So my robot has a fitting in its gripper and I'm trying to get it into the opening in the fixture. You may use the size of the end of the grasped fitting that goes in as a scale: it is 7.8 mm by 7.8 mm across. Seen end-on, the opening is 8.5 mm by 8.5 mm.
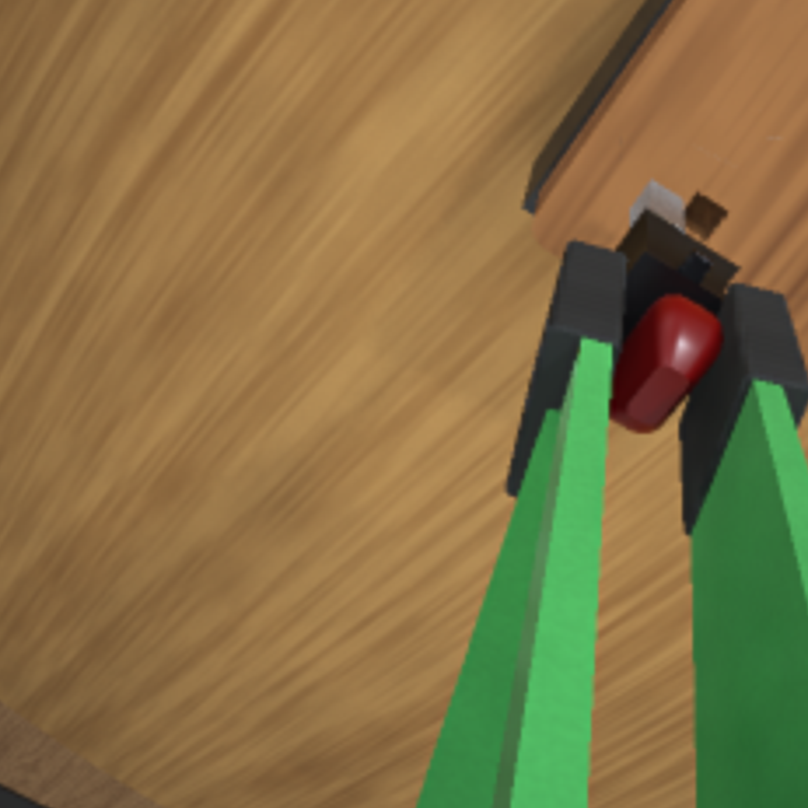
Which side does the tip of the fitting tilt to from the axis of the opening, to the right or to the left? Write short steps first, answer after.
Tip at (656, 203)
50 mm back along its center line: (657, 315)
If it were straight, that would be at (669, 322)
The difference has a component of 10.6 px to the left
At about 6.51 px/mm, that's 10.6 / 6.51 = 1.6 mm
Its rear end leans asin(1.6 / 50) = 2° that way, so its tip points to the right
Answer: Right
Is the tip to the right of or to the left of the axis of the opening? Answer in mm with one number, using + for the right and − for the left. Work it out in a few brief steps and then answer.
Tip at (656, 203), opening at (702, 217)
Gap along the axis ≈ 11.9 mm
Pushed straight in, it lands at (654, 183)
Its miss has a component of 41.7 px to the left
Scale that way ≈ 4.57 px/mm
Offset = 41.7 / 4.57 = 9.1 mm
Answer: -9.1
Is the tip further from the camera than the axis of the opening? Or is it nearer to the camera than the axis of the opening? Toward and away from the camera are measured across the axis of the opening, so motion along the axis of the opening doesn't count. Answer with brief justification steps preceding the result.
Tip at (656, 203), opening at (702, 217)
Gap along the axis ≈ 11.9 mm
Pushed straight in, it lands at (654, 183)
Its miss has a component of 41.7 px nearer to the camera
Scale that way ≈ 4.25 px/mm
Offset = 41.7 / 4.25 = 9.8 mm
Answer: Nearer
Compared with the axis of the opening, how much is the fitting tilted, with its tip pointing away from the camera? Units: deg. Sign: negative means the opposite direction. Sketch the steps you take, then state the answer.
If it were straight, the fitting would be seen about 22° from end-on
It's seen about 20° from end-on
Its rear end leans 22 - 20 = 2° nearer to the camera, so its tip points further from the camera
Answer: +2
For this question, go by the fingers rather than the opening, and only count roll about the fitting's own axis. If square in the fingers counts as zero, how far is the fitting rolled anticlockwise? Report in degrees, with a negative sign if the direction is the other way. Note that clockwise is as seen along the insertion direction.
-18
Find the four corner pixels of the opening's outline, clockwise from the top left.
(698, 192), (728, 212), (706, 241), (675, 222)
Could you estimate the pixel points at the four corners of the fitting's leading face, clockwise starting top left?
(651, 178), (682, 198), (661, 227), (630, 208)
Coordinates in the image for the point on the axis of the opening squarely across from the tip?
(707, 238)
